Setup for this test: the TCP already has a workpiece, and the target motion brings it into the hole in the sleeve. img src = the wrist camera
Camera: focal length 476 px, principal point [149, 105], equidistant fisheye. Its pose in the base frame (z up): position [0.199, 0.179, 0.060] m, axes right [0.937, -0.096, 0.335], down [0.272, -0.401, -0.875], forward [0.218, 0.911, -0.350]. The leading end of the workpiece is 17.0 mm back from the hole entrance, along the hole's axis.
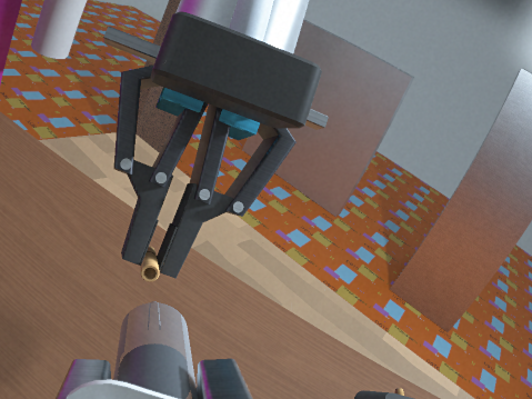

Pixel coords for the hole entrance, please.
[150, 273]
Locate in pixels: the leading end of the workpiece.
[154, 305]
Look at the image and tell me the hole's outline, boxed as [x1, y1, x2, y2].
[143, 267, 156, 279]
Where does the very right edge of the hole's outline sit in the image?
[156, 272]
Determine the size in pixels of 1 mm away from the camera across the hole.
2.4
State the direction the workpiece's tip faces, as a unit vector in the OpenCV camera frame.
[0.01, 0.00, 1.00]
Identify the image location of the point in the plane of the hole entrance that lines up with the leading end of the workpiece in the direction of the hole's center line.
[152, 290]
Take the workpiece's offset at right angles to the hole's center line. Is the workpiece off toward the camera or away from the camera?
away from the camera
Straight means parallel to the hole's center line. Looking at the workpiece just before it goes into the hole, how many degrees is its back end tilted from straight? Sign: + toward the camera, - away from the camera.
-3°
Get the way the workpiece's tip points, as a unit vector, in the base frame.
[0.23, 0.91, -0.34]
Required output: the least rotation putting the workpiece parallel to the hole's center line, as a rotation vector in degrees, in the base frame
[-4, 1, 1]
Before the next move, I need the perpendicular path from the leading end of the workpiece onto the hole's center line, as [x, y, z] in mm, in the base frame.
[-2.6, 3.2, 5.7]
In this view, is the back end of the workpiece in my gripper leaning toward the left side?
Yes
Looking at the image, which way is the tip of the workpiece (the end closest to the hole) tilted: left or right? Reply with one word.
right
